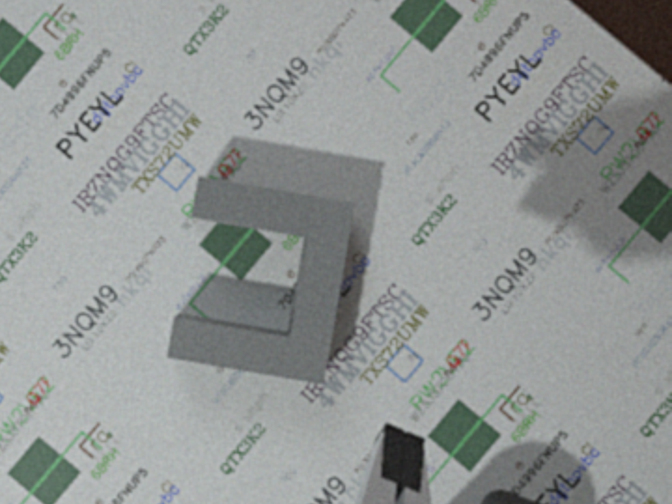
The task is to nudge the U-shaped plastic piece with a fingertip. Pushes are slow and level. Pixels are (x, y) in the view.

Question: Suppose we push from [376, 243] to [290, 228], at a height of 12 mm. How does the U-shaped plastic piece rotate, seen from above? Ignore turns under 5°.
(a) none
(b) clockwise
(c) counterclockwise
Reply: c

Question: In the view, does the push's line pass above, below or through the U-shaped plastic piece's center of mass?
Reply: Above it

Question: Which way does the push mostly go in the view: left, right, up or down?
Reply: left
